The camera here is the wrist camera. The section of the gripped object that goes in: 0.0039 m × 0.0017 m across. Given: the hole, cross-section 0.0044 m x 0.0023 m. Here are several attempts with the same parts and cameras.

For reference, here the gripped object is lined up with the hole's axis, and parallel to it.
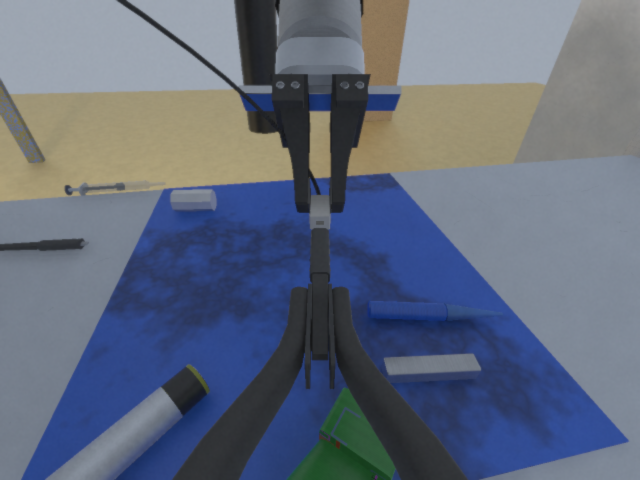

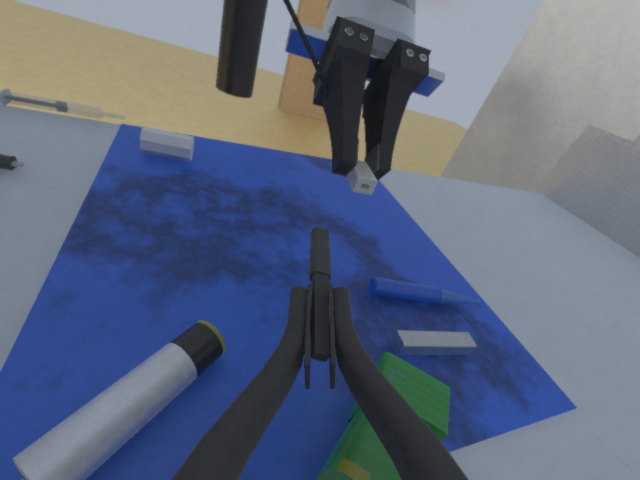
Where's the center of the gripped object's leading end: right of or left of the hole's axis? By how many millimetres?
Left, 29.1 mm

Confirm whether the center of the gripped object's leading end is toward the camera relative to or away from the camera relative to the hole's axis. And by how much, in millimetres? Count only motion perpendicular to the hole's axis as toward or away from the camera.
Away, 9.1 mm
